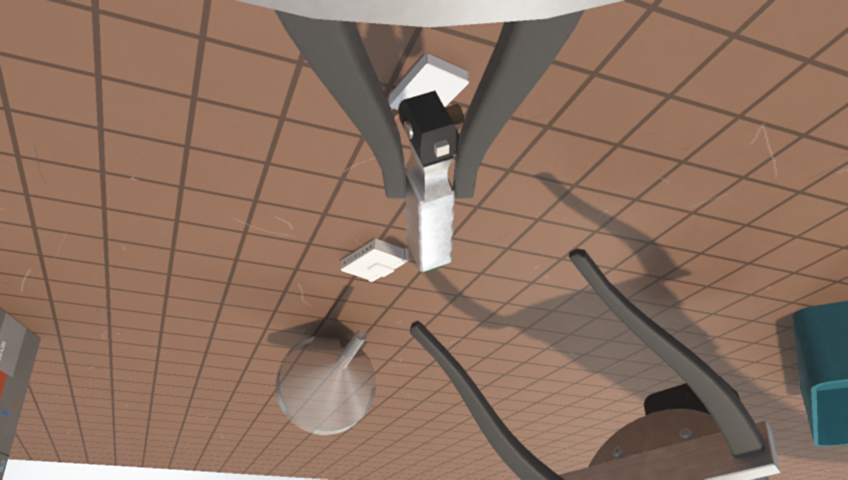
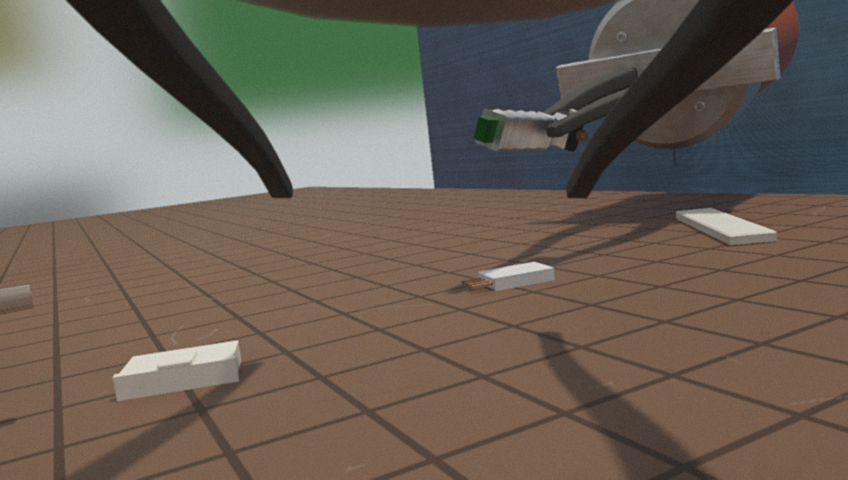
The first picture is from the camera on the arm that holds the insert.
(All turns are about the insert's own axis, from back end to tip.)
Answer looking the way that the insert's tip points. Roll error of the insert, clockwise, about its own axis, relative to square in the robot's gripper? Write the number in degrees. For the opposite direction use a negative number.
-22
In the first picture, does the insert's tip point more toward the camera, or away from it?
away
